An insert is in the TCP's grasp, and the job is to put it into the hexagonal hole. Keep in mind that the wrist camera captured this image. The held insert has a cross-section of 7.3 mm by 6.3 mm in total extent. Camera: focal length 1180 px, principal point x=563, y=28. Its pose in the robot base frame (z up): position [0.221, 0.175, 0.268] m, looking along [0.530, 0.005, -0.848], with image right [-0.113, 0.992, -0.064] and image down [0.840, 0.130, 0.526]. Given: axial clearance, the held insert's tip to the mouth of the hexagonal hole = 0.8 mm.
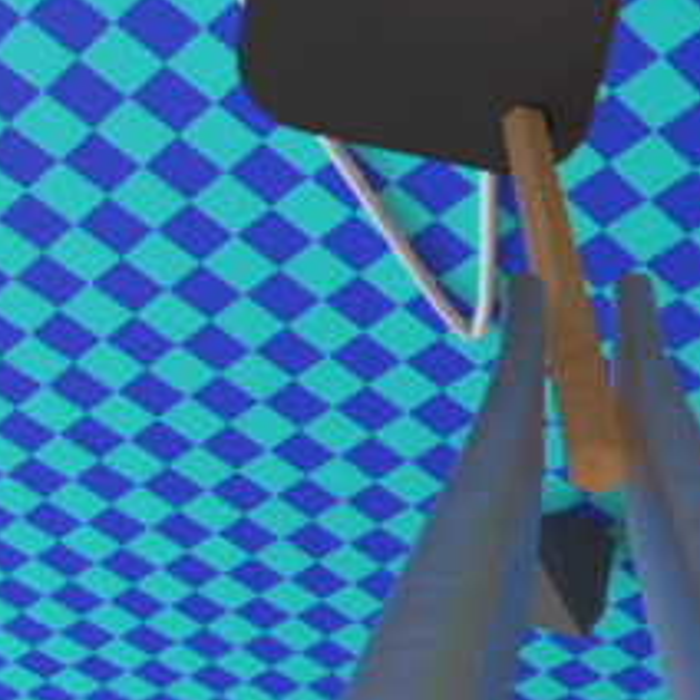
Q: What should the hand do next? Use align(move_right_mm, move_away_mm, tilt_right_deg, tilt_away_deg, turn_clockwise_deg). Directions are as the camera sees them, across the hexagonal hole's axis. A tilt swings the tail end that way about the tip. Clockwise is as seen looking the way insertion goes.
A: align(1.4, 0.2, -8, -10, -10)
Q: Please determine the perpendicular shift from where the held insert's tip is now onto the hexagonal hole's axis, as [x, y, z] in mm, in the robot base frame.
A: [0.1, 1.4, 0.0]
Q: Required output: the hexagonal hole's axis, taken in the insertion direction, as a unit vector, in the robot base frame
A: [0.32, -0.03, -0.95]
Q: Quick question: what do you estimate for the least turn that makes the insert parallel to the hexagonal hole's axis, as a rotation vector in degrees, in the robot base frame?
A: [8, -10, 3]
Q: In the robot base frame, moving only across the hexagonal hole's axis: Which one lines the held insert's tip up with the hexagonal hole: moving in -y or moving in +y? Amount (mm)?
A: +y, 1.4 mm
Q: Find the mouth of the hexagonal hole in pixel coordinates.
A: x=532, y=124
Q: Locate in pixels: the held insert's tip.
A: x=524, y=124
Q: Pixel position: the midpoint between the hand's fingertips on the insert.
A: x=578, y=330
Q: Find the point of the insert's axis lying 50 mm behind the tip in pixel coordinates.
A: x=566, y=323
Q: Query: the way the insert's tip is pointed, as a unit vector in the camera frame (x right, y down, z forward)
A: [-0.13, -0.41, 0.90]
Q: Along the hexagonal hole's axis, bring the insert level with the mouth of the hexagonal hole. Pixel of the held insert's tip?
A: x=524, y=122
